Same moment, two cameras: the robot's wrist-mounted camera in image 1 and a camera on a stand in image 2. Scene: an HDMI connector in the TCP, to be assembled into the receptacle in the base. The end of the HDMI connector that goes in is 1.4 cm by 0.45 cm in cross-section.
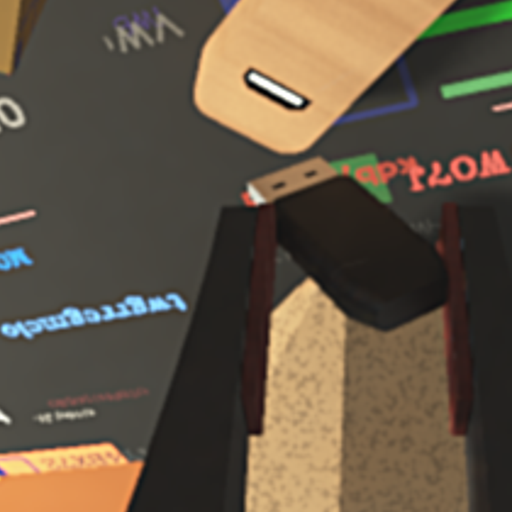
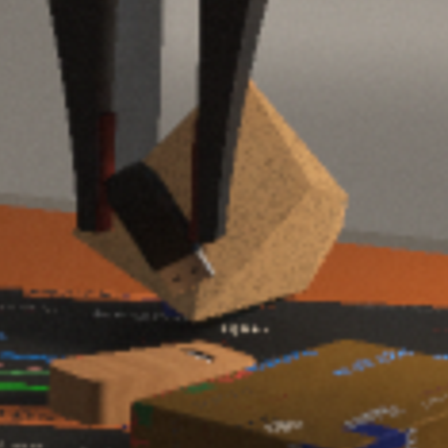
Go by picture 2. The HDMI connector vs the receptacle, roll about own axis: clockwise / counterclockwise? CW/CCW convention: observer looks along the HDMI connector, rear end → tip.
counterclockwise

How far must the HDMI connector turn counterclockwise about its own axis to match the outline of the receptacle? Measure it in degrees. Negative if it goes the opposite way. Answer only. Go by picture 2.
-37

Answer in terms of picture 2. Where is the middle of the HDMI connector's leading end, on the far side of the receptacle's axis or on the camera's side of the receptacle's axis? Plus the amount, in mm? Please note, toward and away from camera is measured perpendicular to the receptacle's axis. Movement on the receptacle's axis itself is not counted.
3 mm to the far side

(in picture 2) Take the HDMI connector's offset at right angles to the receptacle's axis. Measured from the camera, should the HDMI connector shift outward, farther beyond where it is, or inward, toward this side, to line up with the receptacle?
Inward

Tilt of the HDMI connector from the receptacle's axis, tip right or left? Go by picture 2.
right

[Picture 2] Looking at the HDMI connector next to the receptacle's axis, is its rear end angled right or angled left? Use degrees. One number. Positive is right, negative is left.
-34
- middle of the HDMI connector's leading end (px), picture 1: [284, 179]
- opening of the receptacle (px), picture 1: [275, 91]
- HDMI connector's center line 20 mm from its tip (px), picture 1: [342, 235]
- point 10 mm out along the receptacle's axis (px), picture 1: [271, 127]
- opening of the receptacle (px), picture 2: [200, 354]
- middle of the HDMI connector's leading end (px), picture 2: [195, 283]
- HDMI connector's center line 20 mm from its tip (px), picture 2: [158, 227]
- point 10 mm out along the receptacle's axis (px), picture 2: [200, 321]
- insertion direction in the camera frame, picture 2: [0.00, 0.99, 0.11]
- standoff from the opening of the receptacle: 21 mm
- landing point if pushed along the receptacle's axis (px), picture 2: [193, 351]
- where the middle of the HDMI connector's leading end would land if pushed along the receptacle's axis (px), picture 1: [291, 103]

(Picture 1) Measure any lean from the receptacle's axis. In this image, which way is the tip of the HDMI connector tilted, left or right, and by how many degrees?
Left, 29 degrees

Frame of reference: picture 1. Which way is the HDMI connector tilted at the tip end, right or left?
Left
